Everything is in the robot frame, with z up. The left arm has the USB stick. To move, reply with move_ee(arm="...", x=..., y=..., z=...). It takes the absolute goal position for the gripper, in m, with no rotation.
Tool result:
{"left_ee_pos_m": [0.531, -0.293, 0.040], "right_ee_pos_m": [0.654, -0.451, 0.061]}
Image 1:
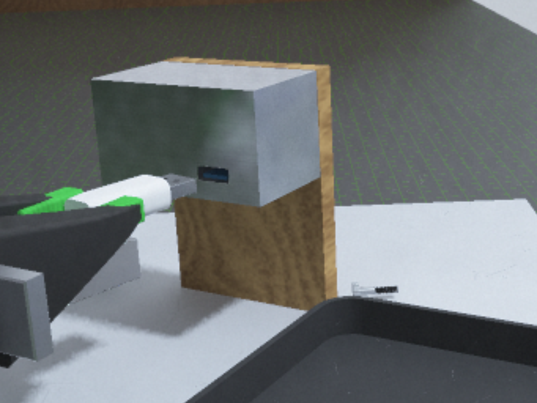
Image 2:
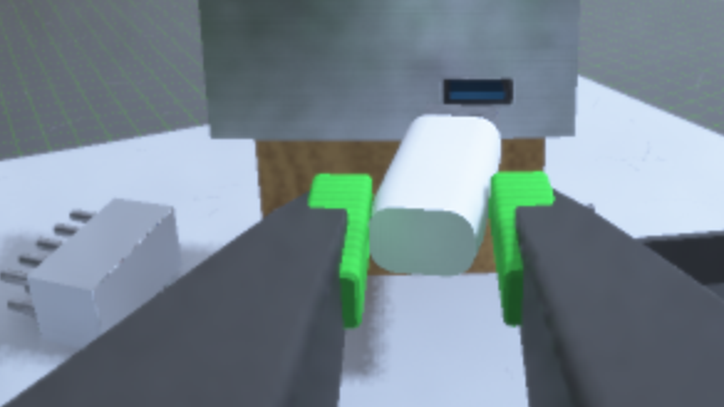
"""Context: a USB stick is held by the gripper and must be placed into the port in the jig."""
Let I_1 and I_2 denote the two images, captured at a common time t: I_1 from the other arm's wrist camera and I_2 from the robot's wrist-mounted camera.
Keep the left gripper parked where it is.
move_ee(arm="left", x=0.531, y=-0.293, z=0.040)
